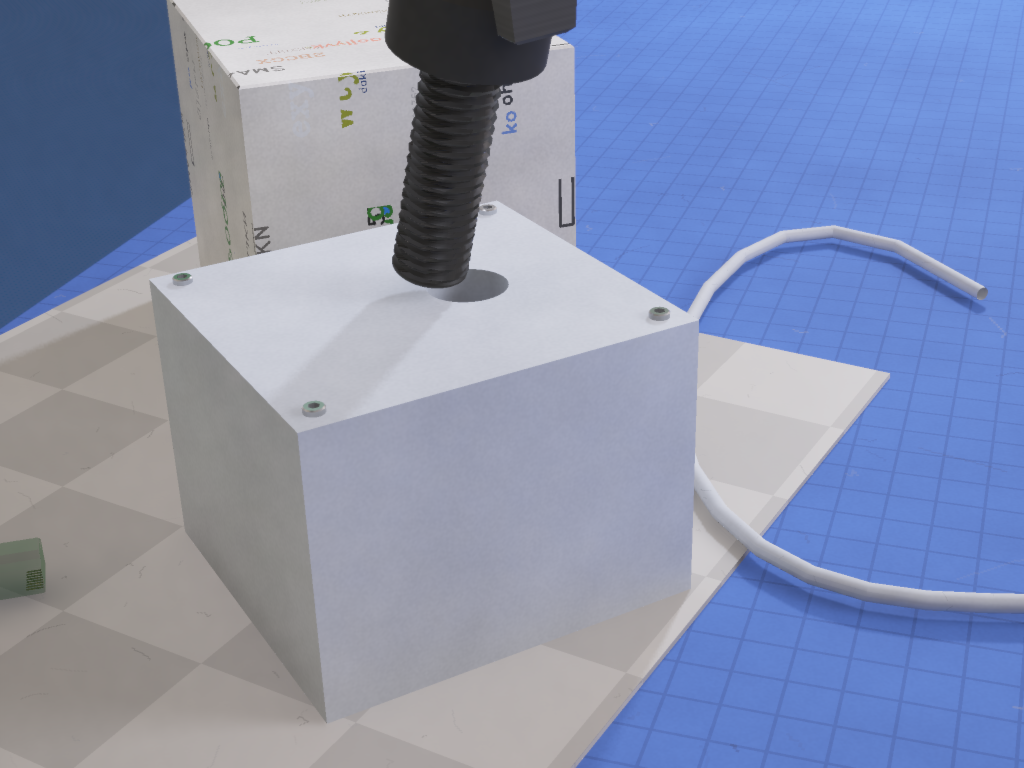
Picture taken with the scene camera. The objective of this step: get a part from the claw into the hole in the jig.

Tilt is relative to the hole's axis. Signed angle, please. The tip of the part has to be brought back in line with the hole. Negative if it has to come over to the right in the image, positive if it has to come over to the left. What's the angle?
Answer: -10.8°
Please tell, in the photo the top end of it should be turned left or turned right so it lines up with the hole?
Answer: left
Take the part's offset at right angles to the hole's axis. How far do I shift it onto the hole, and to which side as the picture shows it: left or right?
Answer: 7.4 mm to the right
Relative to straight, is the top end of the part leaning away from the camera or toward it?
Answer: It leans 9.3 degrees toward the camera.
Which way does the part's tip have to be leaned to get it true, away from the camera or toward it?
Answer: Toward
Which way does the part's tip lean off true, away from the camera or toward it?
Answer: Away
